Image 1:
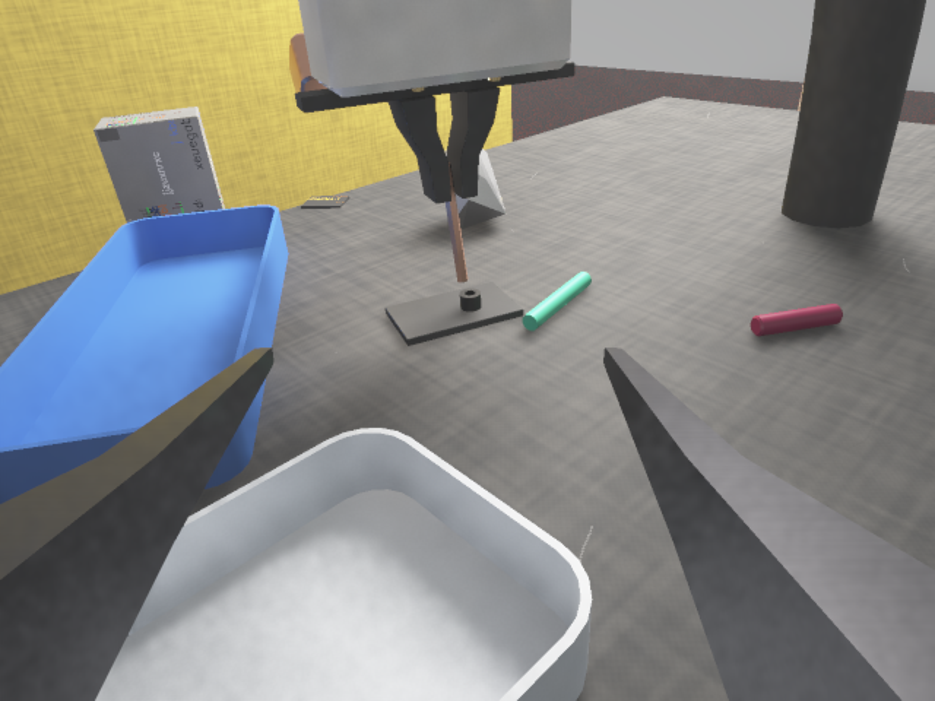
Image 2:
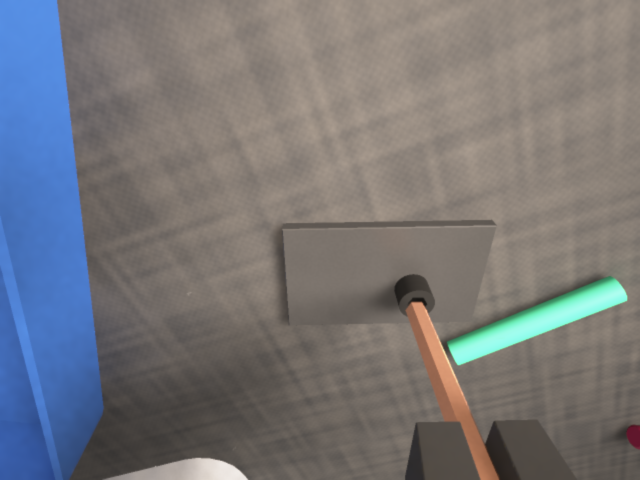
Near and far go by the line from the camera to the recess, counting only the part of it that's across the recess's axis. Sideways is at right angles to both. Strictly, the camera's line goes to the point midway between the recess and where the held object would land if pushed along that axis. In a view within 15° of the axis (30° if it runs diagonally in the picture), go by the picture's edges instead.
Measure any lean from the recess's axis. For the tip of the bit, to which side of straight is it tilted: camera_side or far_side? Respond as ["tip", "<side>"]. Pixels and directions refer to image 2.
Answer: ["tip", "far_side"]
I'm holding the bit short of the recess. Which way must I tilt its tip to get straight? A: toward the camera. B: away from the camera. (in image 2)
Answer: A
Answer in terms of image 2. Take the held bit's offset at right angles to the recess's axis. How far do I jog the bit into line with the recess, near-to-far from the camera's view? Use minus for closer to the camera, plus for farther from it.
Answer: +3.8 mm
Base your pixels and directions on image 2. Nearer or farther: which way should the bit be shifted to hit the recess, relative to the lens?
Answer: Farther
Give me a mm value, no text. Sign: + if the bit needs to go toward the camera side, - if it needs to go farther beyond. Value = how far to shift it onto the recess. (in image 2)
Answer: -3.8
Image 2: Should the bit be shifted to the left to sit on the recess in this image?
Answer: No
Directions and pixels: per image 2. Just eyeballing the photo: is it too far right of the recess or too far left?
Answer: It's too far left.
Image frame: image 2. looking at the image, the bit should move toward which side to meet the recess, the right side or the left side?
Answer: the right side
